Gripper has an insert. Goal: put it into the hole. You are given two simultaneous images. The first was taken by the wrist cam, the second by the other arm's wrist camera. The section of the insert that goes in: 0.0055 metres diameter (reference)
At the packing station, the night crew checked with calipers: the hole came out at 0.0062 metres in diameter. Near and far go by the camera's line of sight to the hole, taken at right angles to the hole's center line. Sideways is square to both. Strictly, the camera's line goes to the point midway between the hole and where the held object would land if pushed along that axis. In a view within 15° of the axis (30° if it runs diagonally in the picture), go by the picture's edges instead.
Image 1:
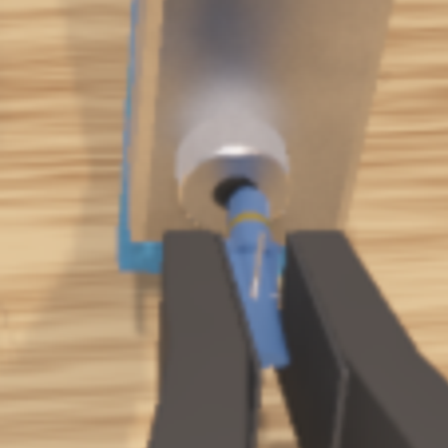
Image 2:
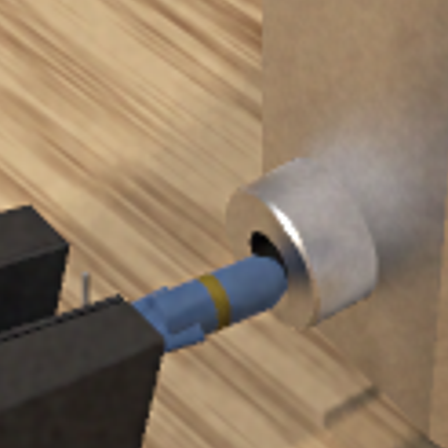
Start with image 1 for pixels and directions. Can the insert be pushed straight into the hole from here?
Not yet. Tilt the insert's back end 3° right and 5° farther from the camera, pivoting on its leading end. Move the insert 1.7 mm left and 0.8 mm closer to the camera. Then push it straight in.
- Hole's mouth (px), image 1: (235, 193)
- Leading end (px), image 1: (248, 197)
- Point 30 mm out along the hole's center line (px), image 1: (254, 353)
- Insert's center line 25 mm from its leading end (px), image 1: (253, 317)
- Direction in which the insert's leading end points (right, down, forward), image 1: [0.12, -0.60, 0.79]
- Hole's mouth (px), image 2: (268, 260)
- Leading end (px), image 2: (277, 276)
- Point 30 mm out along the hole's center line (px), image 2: (10, 399)
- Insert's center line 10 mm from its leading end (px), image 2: (190, 311)
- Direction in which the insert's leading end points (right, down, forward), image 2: [0.87, -0.28, 0.40]
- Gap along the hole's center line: 0.3 mm
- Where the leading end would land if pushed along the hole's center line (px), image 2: (280, 274)
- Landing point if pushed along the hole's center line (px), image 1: (248, 196)
